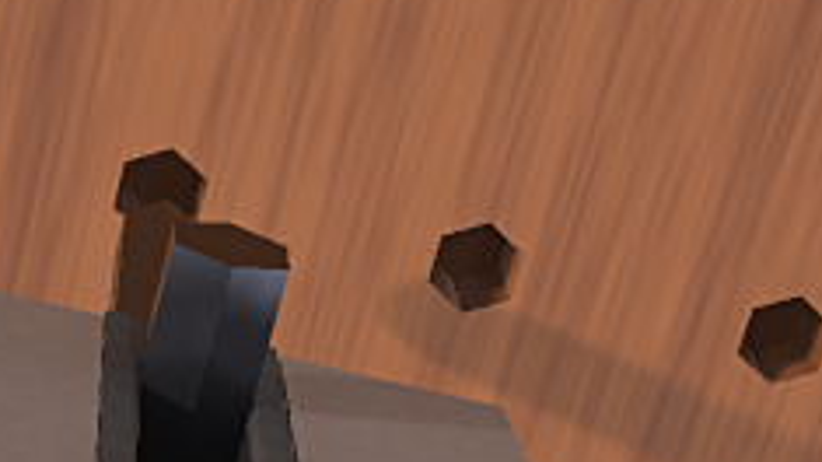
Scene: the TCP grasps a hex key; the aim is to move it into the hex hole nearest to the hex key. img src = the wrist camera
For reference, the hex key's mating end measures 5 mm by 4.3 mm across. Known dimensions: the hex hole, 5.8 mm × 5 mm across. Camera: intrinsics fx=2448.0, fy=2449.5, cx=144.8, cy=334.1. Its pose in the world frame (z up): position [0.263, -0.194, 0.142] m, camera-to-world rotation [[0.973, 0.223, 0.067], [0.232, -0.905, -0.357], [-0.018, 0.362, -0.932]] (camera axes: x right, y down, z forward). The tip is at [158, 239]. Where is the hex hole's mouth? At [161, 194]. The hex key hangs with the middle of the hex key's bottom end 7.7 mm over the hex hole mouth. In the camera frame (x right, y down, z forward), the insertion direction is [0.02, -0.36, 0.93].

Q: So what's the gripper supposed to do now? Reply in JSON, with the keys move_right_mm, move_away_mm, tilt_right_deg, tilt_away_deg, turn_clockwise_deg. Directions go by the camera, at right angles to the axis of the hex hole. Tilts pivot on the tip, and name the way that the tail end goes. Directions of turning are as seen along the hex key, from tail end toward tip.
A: {"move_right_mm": 0.0, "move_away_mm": -0.1, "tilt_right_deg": 0, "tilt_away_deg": 0, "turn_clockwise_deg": 0}
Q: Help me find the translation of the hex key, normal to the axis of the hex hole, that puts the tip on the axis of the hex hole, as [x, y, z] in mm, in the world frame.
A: [0.0, 0.1, 0.0]
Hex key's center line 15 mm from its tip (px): [153, 339]
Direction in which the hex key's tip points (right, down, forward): [0.02, -0.36, 0.93]
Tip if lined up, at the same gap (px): [159, 238]
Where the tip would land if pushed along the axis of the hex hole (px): [160, 196]
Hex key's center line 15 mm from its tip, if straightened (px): [154, 339]
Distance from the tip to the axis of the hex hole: 0.1 mm
